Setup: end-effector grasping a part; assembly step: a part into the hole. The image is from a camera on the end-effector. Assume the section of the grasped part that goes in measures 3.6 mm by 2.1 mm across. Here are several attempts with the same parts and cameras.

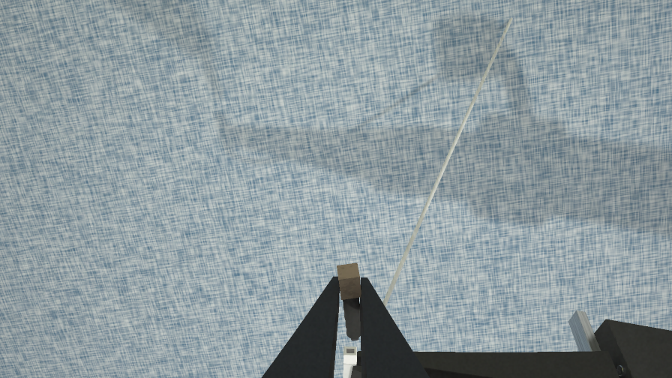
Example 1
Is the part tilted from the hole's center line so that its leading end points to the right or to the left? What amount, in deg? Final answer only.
4° right
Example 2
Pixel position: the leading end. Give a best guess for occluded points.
[354, 339]
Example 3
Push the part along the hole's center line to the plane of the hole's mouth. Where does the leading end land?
[354, 349]

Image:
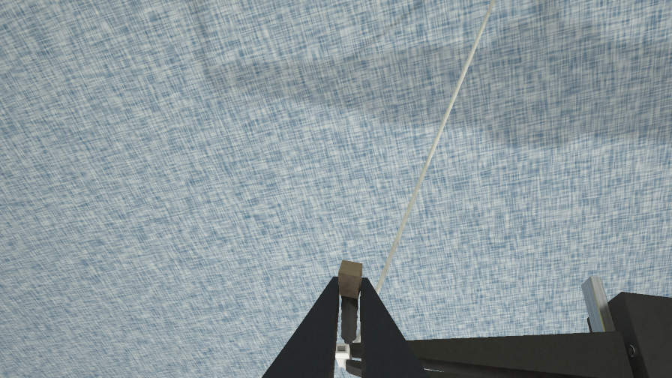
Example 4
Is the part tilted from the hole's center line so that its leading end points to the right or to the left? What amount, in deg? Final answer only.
9° left
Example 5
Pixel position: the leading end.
[348, 342]
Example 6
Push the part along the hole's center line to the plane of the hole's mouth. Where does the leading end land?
[348, 343]

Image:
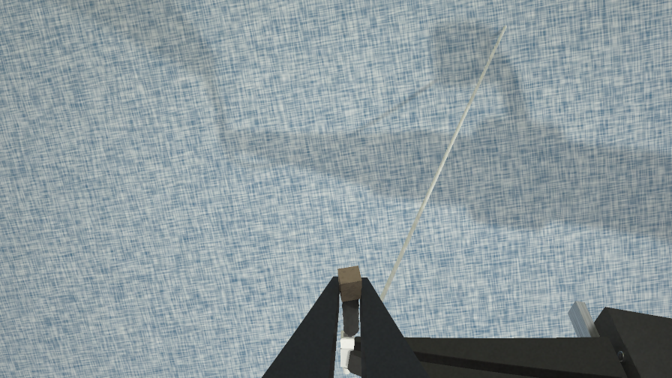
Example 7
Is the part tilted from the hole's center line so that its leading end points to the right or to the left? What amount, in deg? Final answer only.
2° right
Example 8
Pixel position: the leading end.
[351, 334]
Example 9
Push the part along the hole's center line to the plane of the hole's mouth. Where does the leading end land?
[351, 335]
